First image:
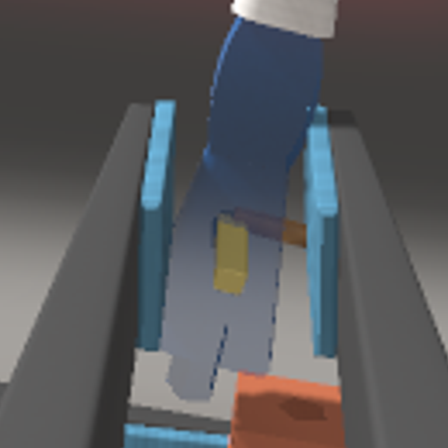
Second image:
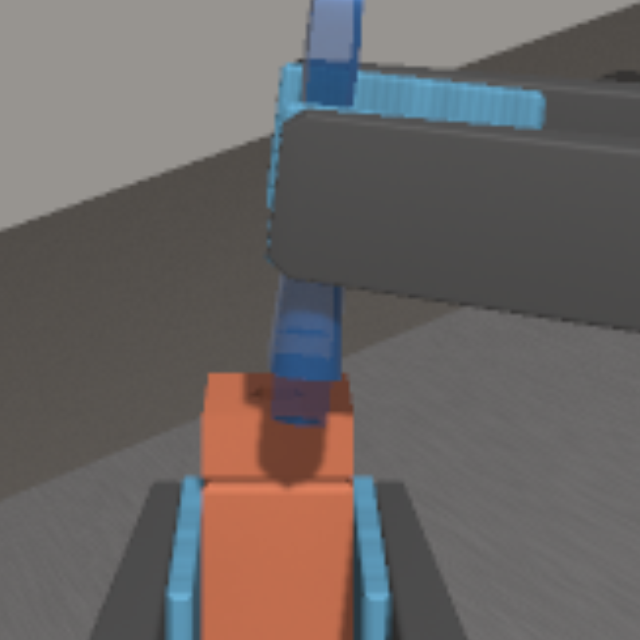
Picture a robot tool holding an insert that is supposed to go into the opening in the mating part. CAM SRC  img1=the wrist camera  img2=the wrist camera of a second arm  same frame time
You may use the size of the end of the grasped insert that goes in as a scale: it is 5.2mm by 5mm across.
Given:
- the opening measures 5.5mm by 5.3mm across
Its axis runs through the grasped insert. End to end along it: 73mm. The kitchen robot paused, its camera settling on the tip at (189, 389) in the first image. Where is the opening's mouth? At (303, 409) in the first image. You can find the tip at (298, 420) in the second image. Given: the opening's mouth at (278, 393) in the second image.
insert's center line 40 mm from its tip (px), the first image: (279, 31)
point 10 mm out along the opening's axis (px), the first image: (315, 314)
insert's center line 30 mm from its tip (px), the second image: (327, 87)
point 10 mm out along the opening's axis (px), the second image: (278, 289)
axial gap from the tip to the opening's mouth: 0.9 mm
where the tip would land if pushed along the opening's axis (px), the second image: (298, 431)
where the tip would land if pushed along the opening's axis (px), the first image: (188, 398)
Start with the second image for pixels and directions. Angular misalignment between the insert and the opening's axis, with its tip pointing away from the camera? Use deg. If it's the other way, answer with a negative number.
-6
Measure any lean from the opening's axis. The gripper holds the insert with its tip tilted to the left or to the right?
The tip is tilted to the left.
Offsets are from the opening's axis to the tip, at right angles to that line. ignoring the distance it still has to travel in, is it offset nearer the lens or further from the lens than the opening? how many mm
nearer the lens, 12.5 mm
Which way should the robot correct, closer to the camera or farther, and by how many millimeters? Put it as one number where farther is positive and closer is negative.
+12.5 mm
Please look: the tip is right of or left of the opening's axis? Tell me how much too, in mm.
right, 1.9 mm
